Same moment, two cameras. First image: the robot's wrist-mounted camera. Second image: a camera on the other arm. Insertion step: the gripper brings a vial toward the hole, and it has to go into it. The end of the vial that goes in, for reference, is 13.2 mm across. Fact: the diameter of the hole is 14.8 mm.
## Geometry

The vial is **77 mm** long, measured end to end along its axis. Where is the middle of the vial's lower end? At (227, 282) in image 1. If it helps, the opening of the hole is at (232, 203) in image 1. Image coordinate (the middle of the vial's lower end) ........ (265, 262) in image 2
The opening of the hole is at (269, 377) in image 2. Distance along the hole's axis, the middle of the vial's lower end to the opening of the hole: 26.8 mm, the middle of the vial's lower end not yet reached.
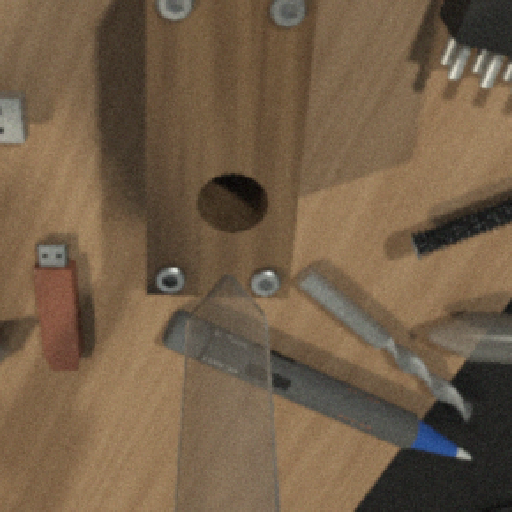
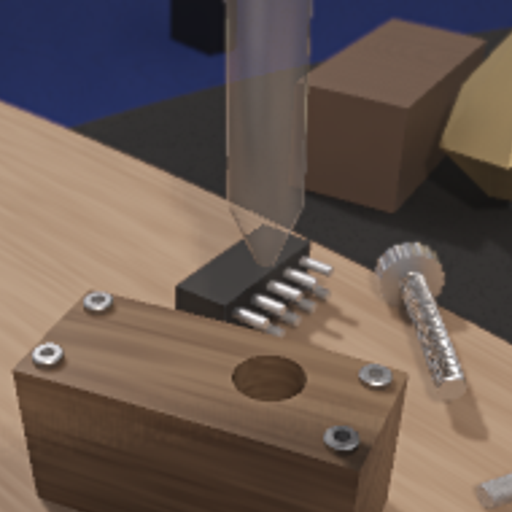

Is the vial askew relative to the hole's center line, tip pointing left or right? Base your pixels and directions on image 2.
Right
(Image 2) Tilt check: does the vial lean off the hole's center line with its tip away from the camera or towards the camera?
Towards
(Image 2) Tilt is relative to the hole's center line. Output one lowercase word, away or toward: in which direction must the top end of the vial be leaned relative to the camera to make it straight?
toward
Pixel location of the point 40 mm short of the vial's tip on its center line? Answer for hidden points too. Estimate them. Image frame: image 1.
(227, 474)
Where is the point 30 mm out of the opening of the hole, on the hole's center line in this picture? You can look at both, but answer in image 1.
(228, 302)
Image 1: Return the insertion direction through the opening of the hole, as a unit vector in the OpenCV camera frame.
[-0.04, -0.44, 0.90]
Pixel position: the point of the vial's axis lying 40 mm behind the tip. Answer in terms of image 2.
(267, 51)
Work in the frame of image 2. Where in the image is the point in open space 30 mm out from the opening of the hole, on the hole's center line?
(275, 248)
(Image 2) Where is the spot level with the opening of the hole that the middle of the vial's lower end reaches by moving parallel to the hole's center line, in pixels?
(261, 376)
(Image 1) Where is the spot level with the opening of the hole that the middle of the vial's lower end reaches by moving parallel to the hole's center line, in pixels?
(231, 196)
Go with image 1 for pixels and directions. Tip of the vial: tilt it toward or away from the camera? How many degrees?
Toward, 3°
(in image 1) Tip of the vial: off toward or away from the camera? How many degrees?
Away, 3°
